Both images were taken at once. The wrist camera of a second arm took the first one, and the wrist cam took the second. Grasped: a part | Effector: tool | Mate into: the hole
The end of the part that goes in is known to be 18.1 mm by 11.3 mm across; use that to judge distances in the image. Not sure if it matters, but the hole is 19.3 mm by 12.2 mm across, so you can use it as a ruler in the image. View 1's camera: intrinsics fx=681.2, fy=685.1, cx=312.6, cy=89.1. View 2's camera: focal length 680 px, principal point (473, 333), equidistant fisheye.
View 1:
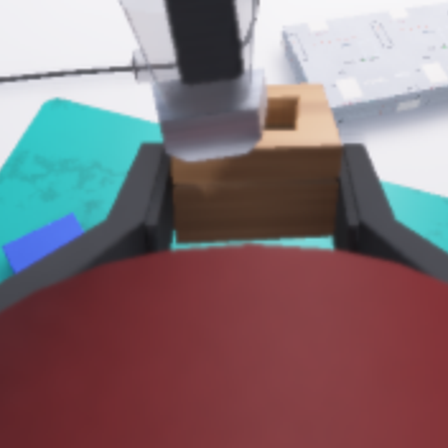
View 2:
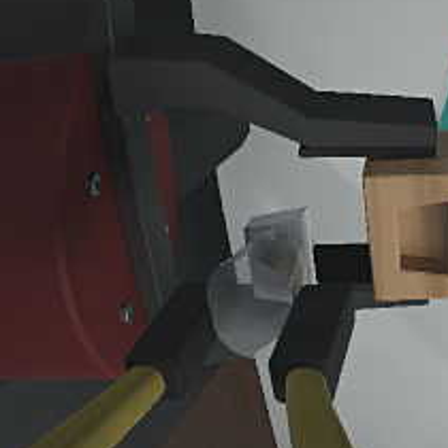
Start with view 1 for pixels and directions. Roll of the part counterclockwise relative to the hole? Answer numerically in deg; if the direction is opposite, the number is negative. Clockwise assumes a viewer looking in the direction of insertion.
0.0
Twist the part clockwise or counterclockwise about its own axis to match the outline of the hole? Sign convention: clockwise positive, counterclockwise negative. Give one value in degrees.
0.0
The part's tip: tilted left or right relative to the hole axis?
right
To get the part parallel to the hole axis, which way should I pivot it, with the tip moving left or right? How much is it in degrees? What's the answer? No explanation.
8.0° left
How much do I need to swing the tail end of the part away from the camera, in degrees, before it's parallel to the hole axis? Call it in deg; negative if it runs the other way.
2.8
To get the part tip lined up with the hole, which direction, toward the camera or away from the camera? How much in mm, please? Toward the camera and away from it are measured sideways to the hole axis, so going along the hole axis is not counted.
27.2 mm away
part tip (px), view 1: (217, 144)
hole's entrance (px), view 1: (254, 113)
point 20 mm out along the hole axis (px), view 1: (256, 22)
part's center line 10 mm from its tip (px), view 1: (207, 91)
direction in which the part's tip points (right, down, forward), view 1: [0.07, 0.84, 0.54]
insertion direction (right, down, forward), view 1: [-0.06, 0.87, 0.49]
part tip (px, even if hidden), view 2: (289, 242)
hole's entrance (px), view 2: (425, 241)
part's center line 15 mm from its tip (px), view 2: (269, 276)
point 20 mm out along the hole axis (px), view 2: (424, 297)
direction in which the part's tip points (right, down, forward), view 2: [0.00, -0.53, 0.85]
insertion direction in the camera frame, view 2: [-0.04, -0.65, 0.76]
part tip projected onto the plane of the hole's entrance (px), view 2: (298, 214)
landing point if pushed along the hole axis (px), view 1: (217, 198)
